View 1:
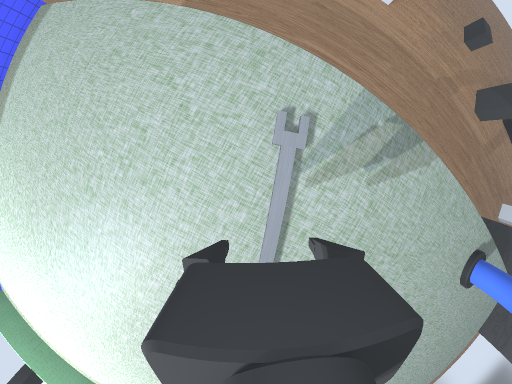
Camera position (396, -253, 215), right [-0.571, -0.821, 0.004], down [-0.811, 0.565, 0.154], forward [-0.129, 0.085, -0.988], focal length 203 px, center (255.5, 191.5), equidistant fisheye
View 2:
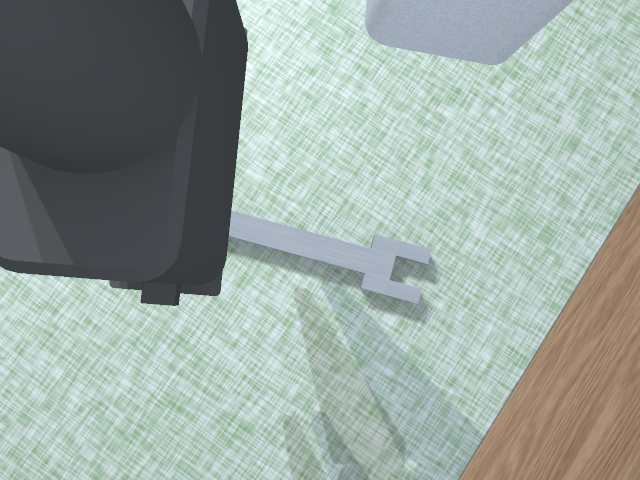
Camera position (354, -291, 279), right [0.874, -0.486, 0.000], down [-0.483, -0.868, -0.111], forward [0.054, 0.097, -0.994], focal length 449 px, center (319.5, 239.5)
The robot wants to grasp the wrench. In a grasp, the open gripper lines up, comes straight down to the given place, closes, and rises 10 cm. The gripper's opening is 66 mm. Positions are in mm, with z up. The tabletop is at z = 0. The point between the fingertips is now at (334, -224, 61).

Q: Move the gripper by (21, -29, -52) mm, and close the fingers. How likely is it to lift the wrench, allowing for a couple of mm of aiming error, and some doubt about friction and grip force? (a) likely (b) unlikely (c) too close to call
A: c

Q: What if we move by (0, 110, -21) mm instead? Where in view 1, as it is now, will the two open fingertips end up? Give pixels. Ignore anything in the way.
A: (155, 283) and (211, 288)

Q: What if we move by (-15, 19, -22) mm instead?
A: (225, 256) and (294, 254)

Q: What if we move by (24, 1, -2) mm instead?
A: (210, 221) and (291, 219)

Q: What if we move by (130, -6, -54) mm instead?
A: (171, 123) and (230, 117)

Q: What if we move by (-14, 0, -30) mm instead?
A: (241, 243) and (308, 240)

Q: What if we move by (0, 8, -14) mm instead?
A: (223, 242) and (297, 241)

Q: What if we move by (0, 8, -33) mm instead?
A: (226, 234) and (293, 233)

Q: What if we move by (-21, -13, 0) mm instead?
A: (257, 255) and (332, 250)
